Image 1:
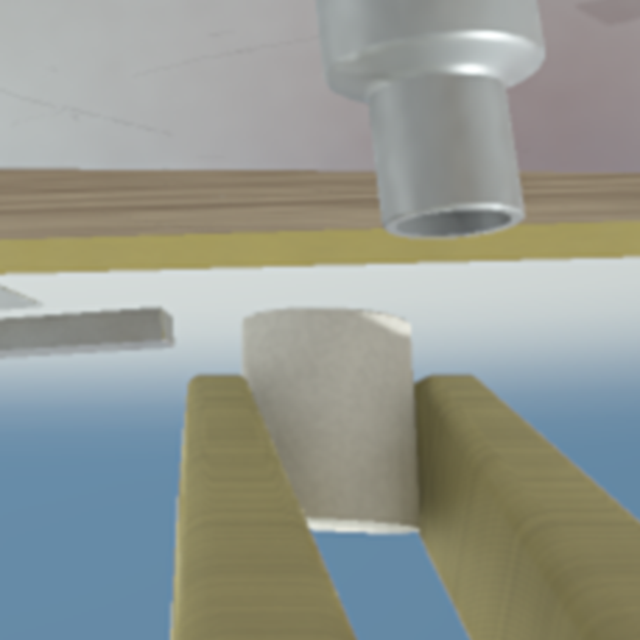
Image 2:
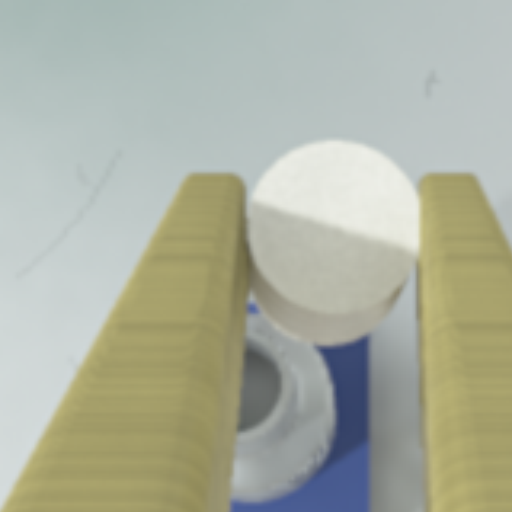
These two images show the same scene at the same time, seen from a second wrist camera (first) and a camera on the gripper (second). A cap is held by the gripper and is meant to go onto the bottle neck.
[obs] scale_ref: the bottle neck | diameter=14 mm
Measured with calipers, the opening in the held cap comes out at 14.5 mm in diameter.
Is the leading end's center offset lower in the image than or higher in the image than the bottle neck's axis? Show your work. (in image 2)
Leading end at (325, 267), bottle neck at (232, 383)
Gap along the axis ≈ 8.2 mm
Pushed straight on, it lands at (326, 281)
Its miss has a component of 102.8 px up in the image
Scale that way ≈ 8.47 px/mm
Offset = 102.8 / 8.47 = 12.1 mm
So: higher

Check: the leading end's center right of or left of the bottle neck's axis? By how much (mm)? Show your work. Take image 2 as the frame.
Leading end at (325, 267), bottle neck at (232, 383)
Gap along the axis ≈ 8.2 mm
Pushed straight on, it lands at (326, 281)
Its miss has a component of 92.8 px right
Scale that way ≈ 8.52 px/mm
Offset = 92.8 / 8.52 = 10.9 mm
So: 10.9 mm right

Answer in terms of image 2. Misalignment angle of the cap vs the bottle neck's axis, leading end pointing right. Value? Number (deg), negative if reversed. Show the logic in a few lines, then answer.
Leading end at (325, 267)
20 mm back along its center line: (334, 229)
If it were straight, that would be at (320, 229)
The difference has a component of 14.2 px right
At about 9.8 px/mm, that's 14.2 / 9.8 = 1.4 mm
Its back end leans asin(1.4 / 20) = 4° that way, so its leading end points left
So: -4

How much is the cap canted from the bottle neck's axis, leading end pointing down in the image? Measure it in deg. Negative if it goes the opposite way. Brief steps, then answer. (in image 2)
Leading end at (325, 267)
20 mm back along its center line: (334, 229)
If it were straight, that would be at (320, 229)
The difference has a component of 0.0 px up in the image
At about 9.58 px/mm, that's 0.0 / 9.58 = 0.0 mm
Its back end leans asin(0.0 / 20) = 0° that way
So: 0
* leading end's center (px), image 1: (324, 322)
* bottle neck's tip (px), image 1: (453, 223)
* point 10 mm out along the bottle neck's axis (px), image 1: (465, 318)
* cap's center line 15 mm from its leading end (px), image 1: (328, 462)
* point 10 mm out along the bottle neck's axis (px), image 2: (225, 372)
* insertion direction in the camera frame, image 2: [0.00, 0.27, 0.96]
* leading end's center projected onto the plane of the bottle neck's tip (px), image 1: (317, 249)
